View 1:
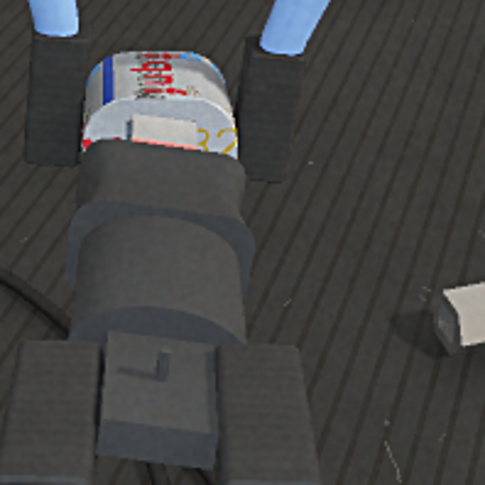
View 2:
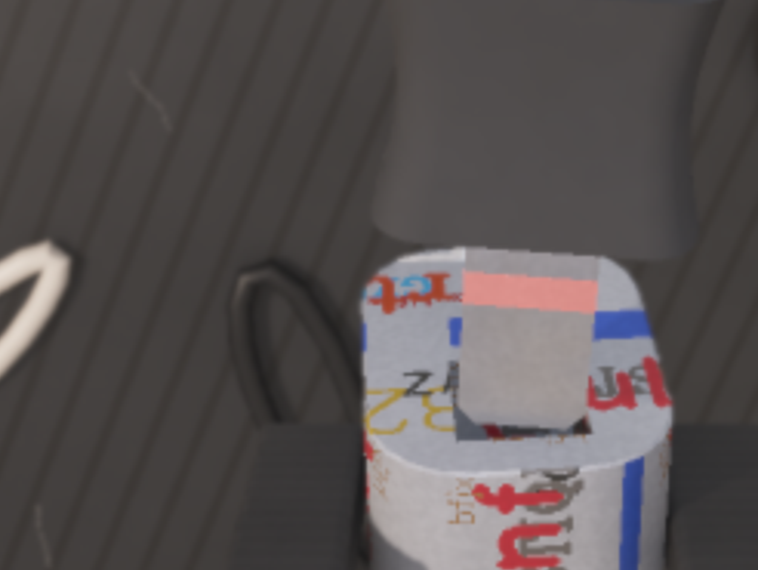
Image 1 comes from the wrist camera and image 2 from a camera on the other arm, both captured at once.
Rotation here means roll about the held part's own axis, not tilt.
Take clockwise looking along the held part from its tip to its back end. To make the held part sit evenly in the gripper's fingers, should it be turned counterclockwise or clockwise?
Clockwise
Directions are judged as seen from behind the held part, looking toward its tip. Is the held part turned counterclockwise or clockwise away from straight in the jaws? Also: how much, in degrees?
Clockwise, 8 deg
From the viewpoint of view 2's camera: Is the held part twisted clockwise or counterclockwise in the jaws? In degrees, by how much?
Clockwise, 8 deg
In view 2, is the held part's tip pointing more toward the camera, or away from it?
Away
